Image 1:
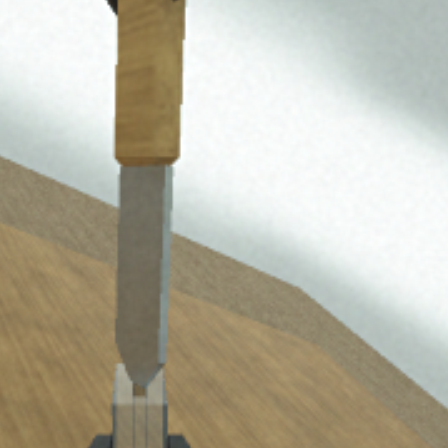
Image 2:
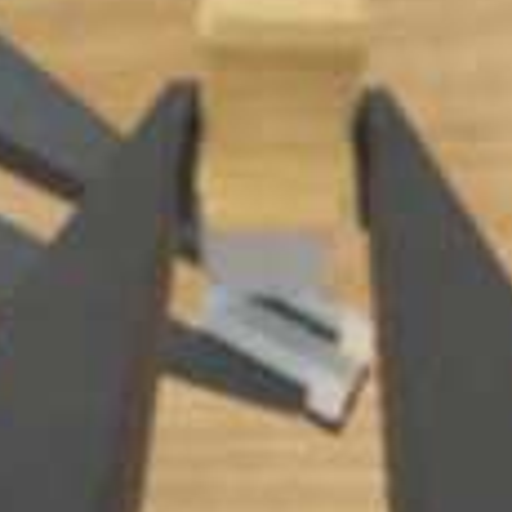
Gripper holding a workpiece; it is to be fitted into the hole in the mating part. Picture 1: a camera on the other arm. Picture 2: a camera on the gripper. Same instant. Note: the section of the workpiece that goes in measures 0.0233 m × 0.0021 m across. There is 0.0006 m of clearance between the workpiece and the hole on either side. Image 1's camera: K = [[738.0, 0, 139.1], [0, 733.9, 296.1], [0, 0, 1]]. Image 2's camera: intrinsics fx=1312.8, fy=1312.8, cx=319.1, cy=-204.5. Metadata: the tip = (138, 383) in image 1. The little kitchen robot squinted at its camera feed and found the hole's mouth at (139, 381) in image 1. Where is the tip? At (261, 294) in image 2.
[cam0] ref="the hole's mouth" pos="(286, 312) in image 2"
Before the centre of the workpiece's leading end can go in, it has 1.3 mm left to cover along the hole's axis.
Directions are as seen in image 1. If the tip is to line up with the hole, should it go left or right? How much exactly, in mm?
right, 0.3 mm
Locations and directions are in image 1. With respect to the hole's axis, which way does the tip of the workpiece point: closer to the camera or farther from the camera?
closer
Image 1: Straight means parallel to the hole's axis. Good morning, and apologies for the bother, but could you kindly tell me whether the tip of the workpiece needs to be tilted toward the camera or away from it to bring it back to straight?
Away
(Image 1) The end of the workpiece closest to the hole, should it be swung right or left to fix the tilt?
It should be swung right.
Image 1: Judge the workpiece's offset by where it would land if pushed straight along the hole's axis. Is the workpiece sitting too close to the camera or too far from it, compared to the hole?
Too close
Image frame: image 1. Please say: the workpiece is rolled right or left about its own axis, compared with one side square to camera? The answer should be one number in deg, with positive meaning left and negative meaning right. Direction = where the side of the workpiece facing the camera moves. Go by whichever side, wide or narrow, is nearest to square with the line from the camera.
-27.2
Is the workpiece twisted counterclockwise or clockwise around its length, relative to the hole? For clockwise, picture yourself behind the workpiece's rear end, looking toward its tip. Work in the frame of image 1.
counterclockwise
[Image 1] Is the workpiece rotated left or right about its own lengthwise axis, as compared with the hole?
right
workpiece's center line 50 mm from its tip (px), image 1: (144, 176)
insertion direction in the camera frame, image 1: [0.00, 0.98, 0.19]
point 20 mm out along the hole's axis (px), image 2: (289, 279)
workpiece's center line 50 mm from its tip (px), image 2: (268, 214)
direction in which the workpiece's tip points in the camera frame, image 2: [-0.06, 0.59, 0.81]
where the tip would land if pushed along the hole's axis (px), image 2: (261, 296)
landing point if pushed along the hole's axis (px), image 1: (138, 389)
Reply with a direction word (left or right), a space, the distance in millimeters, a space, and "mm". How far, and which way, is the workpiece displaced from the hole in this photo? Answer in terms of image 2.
left 5.2 mm
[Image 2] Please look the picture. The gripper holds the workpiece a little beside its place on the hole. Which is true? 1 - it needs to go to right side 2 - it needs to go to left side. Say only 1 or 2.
1
